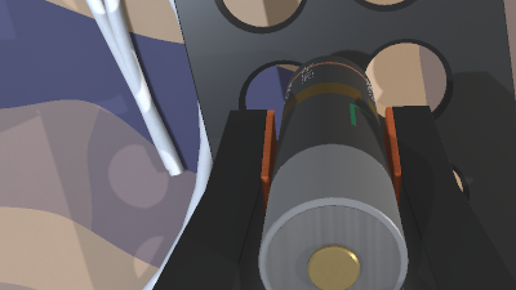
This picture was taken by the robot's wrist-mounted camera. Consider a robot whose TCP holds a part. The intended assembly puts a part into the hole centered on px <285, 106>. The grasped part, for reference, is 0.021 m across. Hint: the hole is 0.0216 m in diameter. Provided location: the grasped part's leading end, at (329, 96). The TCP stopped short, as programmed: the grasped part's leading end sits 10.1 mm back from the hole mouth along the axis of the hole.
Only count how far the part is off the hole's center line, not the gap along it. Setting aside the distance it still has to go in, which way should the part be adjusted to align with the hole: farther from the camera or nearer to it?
Farther

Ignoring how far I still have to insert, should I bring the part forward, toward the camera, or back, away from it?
I should bring it back.

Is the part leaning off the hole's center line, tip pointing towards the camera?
Yes

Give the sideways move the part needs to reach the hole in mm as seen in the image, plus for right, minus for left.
-10.2 mm

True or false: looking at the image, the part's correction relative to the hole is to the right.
False
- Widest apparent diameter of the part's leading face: 87 px
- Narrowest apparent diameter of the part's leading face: 81 px
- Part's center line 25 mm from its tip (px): (330, 137)
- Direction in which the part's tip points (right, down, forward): [-0.01, -0.33, 0.94]
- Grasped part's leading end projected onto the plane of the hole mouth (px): (330, 86)
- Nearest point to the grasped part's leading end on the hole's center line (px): (281, 117)
